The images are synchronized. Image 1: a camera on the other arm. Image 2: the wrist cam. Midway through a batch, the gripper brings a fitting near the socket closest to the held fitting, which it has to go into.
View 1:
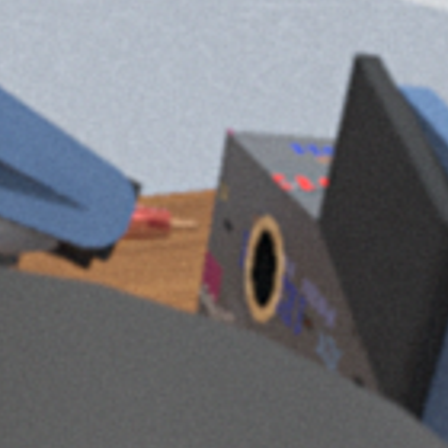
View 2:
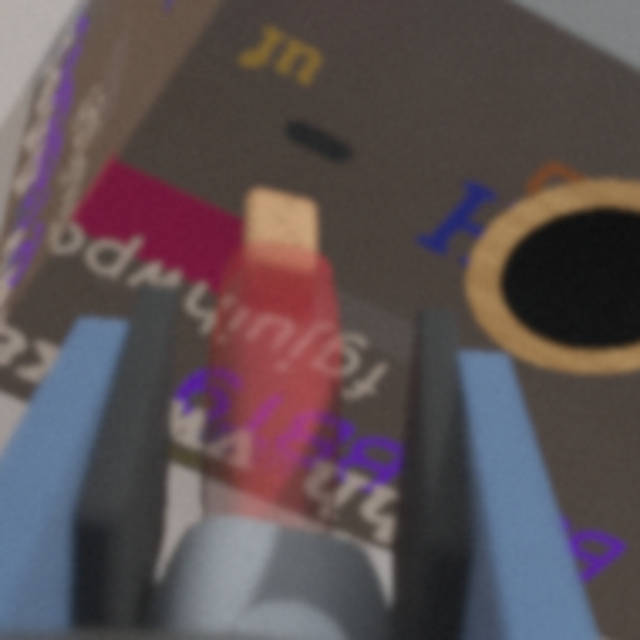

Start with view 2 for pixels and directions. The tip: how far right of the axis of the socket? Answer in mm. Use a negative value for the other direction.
-2
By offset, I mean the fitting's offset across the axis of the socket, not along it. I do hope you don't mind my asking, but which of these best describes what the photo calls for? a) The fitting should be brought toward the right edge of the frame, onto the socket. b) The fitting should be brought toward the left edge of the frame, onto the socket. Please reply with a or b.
a
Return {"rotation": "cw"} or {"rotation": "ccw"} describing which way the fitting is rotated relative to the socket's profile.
{"rotation": "ccw"}
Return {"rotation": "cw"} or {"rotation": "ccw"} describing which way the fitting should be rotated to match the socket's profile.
{"rotation": "cw"}
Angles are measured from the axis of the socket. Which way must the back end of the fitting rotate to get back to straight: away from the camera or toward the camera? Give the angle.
Toward the camera, 3°
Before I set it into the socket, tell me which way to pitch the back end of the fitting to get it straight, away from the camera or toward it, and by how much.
Toward the camera by 3°
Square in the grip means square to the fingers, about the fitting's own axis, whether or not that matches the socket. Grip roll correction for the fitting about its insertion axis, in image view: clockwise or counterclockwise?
counterclockwise
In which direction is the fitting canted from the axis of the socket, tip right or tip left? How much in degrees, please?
Left, 3 deg
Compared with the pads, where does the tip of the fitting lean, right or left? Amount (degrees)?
Left, 3 deg
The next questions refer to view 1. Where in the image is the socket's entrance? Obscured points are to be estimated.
(227, 224)
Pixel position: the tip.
(195, 224)
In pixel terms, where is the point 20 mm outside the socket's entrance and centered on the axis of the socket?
(125, 217)
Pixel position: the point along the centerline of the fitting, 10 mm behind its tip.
(145, 223)
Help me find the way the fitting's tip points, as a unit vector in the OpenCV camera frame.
[0.98, 0.04, 0.19]
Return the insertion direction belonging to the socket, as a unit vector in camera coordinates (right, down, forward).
[0.99, 0.08, 0.14]
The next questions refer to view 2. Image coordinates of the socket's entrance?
(318, 142)
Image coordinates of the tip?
(281, 202)
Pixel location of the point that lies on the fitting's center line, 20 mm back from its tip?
(270, 457)
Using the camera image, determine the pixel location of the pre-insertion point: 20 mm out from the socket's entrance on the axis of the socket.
(297, 371)
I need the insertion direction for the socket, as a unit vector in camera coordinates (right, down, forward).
[0.05, -0.77, 0.64]
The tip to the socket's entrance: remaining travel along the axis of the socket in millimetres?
6 mm
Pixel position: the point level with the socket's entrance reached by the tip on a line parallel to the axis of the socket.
(287, 140)
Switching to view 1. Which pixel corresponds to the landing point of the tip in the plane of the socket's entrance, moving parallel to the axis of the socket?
(224, 226)
